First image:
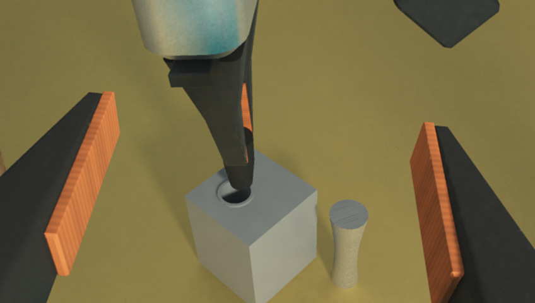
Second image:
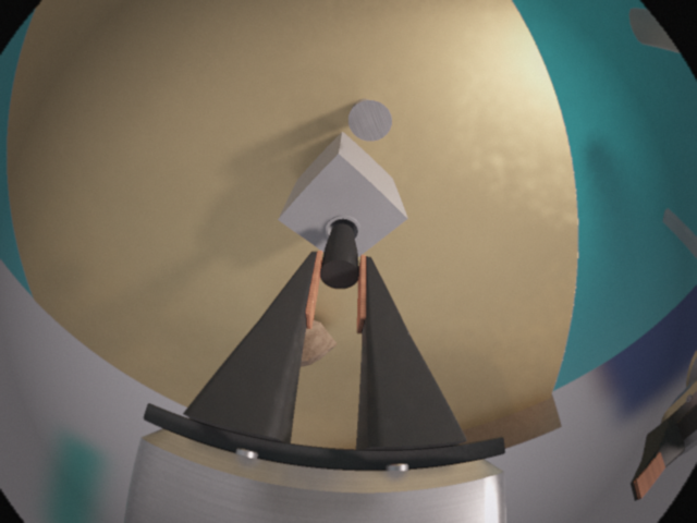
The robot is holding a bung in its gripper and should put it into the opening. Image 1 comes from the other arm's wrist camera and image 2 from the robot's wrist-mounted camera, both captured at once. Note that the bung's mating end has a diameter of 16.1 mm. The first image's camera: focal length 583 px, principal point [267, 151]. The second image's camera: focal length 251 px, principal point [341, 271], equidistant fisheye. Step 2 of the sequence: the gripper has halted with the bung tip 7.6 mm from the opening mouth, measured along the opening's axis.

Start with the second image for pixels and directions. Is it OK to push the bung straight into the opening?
Not yet. Move the bung 0.6 mm right and 3.6 mm away from the camera. Then slide it straight in.
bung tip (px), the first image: [241, 181]
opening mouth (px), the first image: [235, 192]
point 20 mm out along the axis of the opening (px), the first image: [232, 165]
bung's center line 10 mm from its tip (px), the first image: [239, 168]
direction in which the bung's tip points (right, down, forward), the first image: [0.05, 0.72, 0.69]
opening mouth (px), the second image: [343, 231]
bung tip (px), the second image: [341, 233]
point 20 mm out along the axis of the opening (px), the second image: [342, 253]
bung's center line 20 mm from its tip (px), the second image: [340, 257]
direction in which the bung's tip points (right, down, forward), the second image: [0.03, -0.67, 0.74]
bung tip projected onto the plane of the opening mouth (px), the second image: [342, 226]
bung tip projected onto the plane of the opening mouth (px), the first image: [242, 191]
